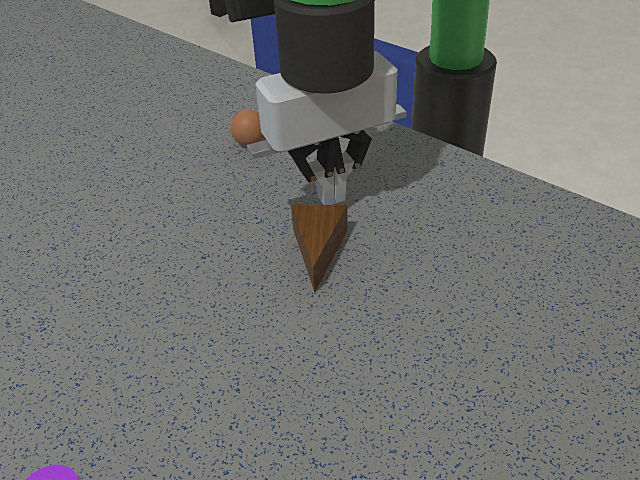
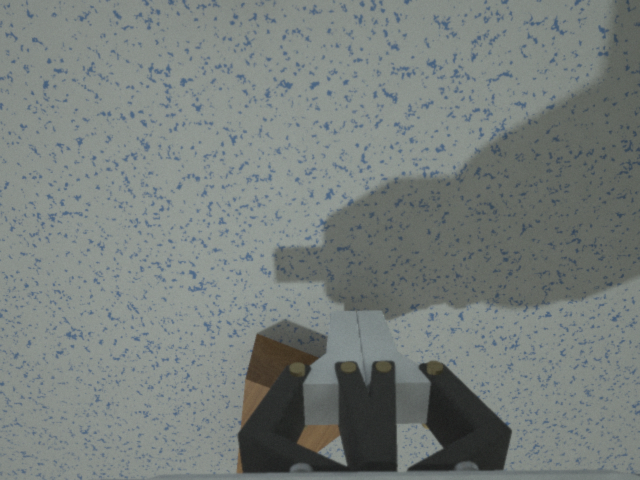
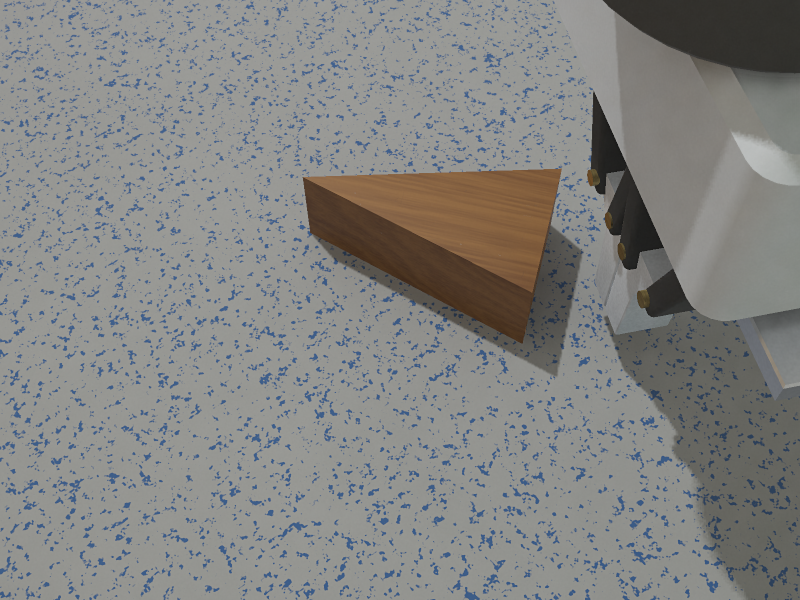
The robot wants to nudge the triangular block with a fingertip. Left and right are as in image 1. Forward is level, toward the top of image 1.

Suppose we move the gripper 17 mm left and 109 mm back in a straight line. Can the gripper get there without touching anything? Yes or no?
No
